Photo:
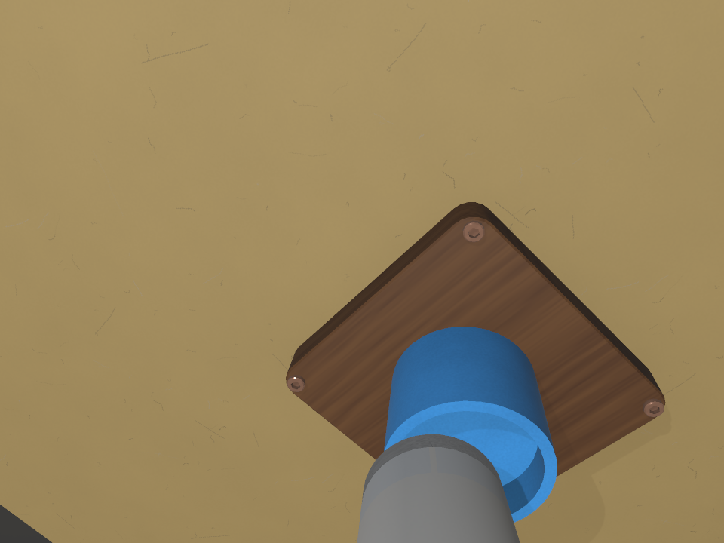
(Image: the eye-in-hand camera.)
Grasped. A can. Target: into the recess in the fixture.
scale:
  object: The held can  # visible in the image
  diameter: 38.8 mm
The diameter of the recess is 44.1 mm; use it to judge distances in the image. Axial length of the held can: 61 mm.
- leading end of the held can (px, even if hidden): [432, 494]
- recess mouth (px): [468, 469]
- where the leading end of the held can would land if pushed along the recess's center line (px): [432, 462]
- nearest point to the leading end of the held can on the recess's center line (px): [470, 502]
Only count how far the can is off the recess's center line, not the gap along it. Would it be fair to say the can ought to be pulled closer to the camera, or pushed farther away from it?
pushed
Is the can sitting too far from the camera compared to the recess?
No
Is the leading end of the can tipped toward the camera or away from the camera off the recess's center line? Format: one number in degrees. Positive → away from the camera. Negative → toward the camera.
14
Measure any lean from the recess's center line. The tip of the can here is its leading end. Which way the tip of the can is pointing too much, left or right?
It points too much to the left.
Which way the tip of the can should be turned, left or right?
It should be turned to the right.
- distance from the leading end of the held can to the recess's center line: 10.8 mm
